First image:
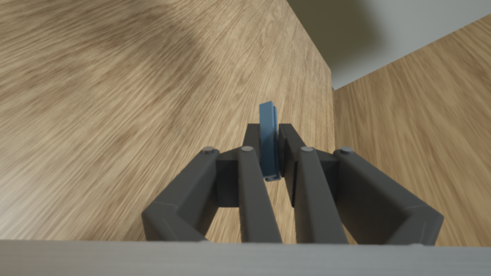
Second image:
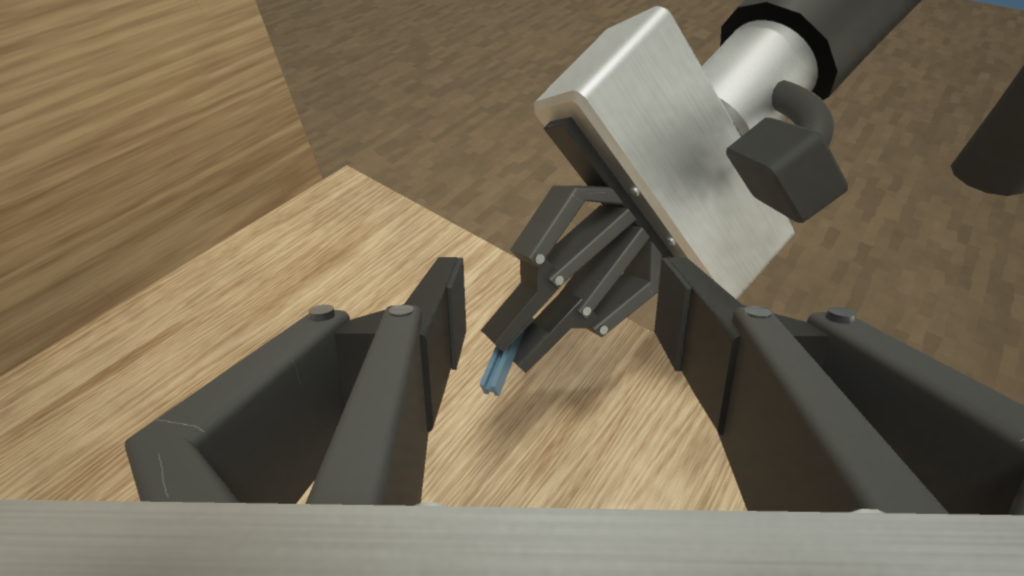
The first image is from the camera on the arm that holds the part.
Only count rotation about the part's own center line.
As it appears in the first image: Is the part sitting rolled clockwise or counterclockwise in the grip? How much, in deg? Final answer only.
counterclockwise, 27°
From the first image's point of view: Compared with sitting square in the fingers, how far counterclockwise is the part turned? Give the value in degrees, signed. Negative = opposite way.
+27
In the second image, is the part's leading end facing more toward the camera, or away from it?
toward
